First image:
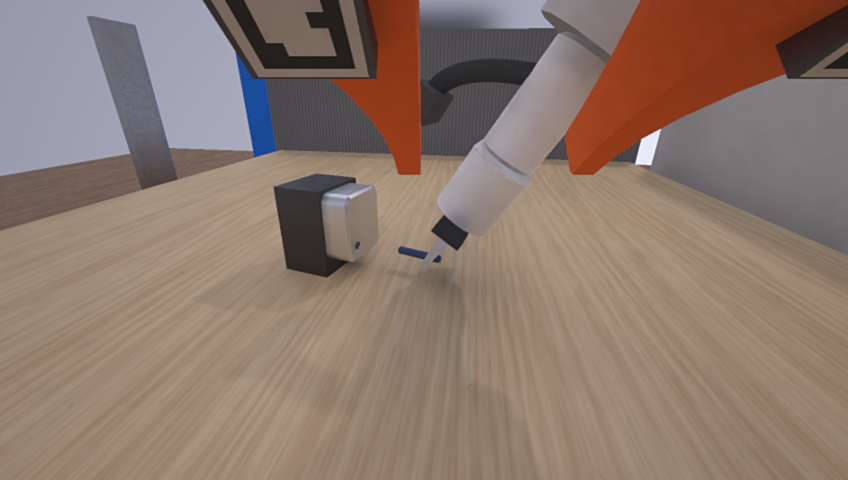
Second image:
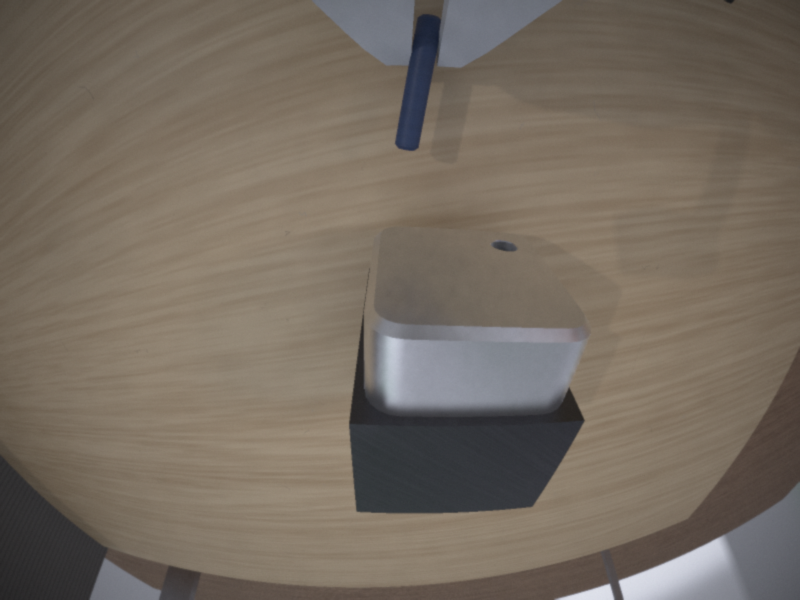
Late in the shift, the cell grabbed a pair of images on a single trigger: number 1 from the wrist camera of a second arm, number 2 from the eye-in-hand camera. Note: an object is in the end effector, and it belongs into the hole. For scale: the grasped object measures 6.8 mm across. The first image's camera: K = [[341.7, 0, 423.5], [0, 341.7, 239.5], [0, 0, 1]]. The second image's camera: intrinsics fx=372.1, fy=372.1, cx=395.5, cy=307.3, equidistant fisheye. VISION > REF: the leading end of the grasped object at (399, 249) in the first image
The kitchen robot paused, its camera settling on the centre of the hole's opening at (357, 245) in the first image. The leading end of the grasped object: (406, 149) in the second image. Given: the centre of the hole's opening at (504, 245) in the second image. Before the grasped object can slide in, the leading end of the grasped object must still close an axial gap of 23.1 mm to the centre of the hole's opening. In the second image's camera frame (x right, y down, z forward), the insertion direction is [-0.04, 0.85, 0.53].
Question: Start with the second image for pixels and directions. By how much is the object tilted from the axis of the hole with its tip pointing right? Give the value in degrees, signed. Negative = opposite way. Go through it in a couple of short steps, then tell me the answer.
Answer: Tip at (406, 149)
30 mm back along its center line: (425, 46)
If it were straight, that would be at (411, 44)
The difference has a component of 13.5 px right
At about 3.75 px/mm, that's 13.5 / 3.75 = 3.6 mm
Its rear end leans asin(3.6 / 30) = 7° that way, so its tip points left
=> -7

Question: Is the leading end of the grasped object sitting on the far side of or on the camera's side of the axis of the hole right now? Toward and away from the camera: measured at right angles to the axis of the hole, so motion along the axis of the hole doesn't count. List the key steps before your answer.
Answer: The second image: tip at (406, 149), hole at (504, 245)
The first image: tip at (399, 249), hole at (357, 245)
Let g be the gap along the axis, d the offset away from the second image's camera, and s the offset to the right in the second image
s ≈ -30.1 mm
In the second image it looks 22.3 mm out along the axis: 0.94 g + 0.35 d + 0.05 s = 22.3
In the first image it looks -2.9 mm across the axis (down is positive): 0.95 d + 0.3 s = -2.9
Solving: g = 22.9 mm, d = 6.5 mm
=> Far side
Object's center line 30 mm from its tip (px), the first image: (430, 257)
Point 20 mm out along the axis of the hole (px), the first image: (380, 249)
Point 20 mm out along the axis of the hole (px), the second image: (515, 176)
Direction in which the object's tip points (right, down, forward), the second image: [-0.16, 0.83, 0.53]
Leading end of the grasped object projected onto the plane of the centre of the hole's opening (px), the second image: (402, 225)
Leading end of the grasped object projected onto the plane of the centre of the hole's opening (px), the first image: (375, 245)
